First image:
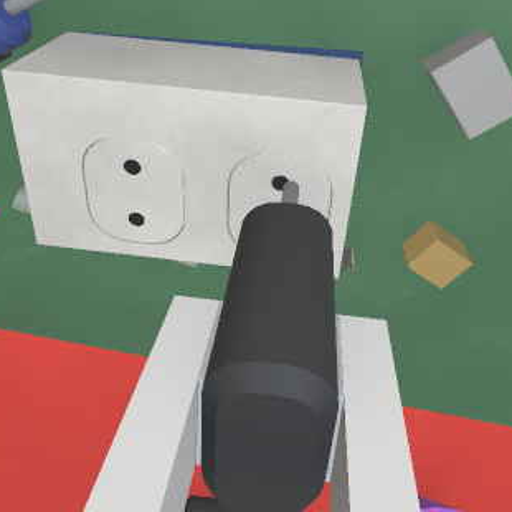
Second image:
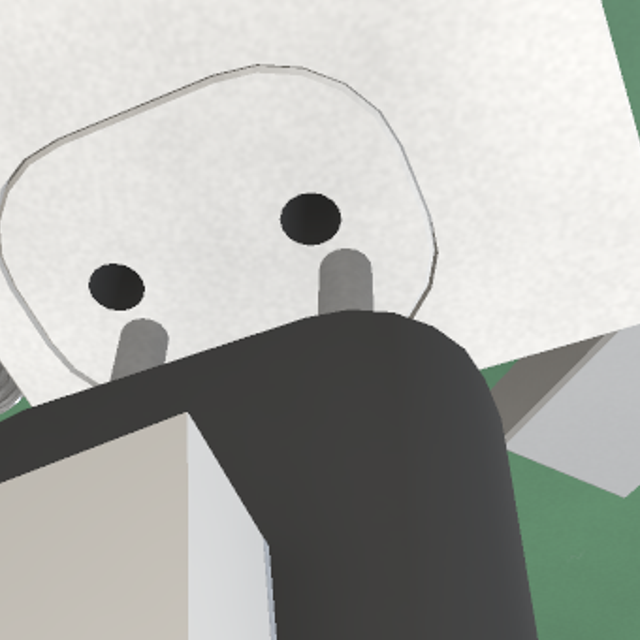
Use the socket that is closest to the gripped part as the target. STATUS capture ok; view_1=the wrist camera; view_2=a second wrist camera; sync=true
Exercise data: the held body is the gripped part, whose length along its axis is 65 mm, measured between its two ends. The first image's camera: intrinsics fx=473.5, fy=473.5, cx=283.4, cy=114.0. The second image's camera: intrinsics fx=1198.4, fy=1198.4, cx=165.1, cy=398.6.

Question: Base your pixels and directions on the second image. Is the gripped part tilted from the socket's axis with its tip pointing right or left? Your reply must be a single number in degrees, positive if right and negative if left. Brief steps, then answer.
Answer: Tip at (242, 302)
20 mm back along its center line: (226, 457)
If it were straight, that would be at (221, 456)
The difference has a component of 4.4 px right
At about 13.52 px/mm, that's 4.4 / 13.52 = 0.3 mm
Its back end leans asin(0.3 / 20) = 1° that way, so its tip points left
So: -1

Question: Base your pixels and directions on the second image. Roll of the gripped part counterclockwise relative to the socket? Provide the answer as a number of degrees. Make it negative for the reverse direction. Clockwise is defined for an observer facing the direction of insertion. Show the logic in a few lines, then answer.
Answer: Across its tip, its midline runs from (124, 341) to (369, 259)
Matched to the socket, that would run from (124, 341) to (369, 259)
So it's rolled about 0°
So: 0

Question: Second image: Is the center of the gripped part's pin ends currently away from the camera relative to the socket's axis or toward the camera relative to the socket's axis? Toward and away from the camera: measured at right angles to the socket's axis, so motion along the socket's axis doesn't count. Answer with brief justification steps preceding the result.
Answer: The second image: tip at (242, 302), socket at (210, 254)
The first image: tip at (288, 214), socket at (278, 209)
Let g be the gap along the axis, d the offset away from the second image's camera, and s the offset to the right in the second image
s ≈ 3.4 mm
In the second image it looks 3.6 mm out along the axis: 0.55 g + 0.84 d - 0.02 s = 3.6
In the first image it looks 3.2 mm across the axis (right is positive): 0.88 d + 0.48 s = 3.2
Solving: g = 3.9 mm, d = 1.8 mm
So: Away

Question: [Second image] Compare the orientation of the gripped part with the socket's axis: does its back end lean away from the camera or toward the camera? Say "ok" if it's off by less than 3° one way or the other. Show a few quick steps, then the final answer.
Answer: If it were straight, the gripped part would be seen about 35° from end-on
It's seen about 35° from end-on
Its back end leans 35 - 35 = 0°
So: ok
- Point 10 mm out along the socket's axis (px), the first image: (274, 232)
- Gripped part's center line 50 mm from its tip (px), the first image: (272, 376)
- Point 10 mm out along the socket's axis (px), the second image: (198, 320)
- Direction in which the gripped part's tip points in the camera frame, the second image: [0.11, -0.64, 0.76]
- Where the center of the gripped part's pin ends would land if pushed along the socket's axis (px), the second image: (245, 276)
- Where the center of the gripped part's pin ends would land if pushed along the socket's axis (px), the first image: (289, 205)
